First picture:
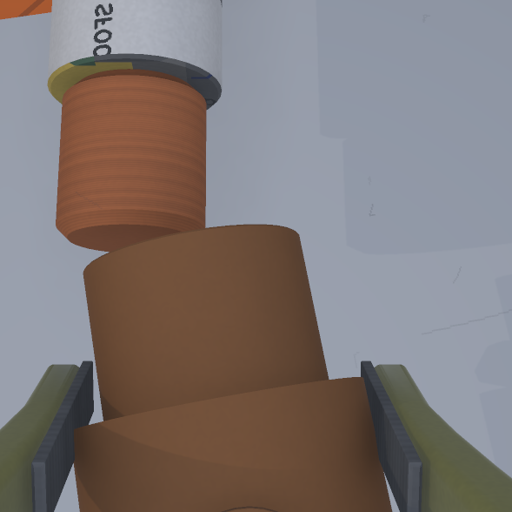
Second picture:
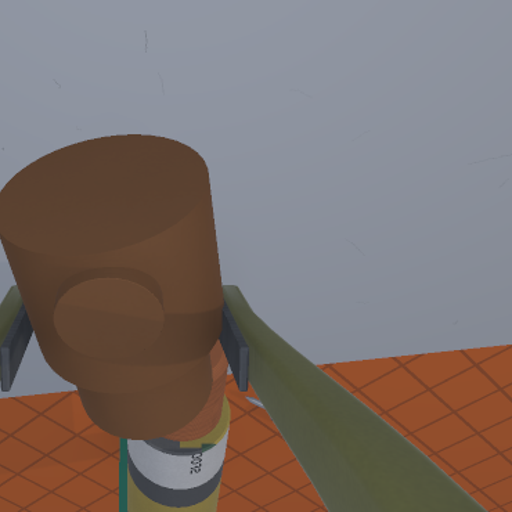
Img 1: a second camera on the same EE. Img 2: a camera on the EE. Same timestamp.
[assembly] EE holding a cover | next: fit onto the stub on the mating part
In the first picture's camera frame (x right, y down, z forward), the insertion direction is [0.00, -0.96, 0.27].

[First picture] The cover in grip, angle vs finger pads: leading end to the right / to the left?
Left

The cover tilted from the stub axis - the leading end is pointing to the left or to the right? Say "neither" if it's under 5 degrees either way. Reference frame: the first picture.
Left

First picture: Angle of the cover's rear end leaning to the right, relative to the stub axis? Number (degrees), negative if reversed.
10

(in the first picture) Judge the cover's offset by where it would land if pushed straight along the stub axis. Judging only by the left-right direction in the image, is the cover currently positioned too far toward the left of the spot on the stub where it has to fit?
No

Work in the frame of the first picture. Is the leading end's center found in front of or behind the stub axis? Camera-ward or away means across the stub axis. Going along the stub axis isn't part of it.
In front

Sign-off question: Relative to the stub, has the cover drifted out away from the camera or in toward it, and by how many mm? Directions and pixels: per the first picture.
In toward the camera, 18.0 mm

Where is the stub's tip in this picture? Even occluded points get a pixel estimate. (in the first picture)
x=130, y=239

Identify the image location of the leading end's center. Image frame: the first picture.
x=192, y=255

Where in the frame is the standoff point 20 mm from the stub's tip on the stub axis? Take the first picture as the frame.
x=127, y=358

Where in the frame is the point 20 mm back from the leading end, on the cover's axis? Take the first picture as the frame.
x=215, y=389

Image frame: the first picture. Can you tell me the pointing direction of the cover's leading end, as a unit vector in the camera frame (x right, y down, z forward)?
[-0.18, -0.95, 0.26]

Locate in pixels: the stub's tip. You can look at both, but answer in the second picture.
x=183, y=344

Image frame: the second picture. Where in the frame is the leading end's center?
x=145, y=380

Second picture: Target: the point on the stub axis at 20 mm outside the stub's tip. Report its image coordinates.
x=187, y=290

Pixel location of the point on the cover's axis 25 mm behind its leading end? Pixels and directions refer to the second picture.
x=128, y=305

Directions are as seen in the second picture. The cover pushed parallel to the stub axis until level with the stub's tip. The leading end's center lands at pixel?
x=145, y=397

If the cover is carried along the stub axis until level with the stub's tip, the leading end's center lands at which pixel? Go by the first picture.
x=192, y=214
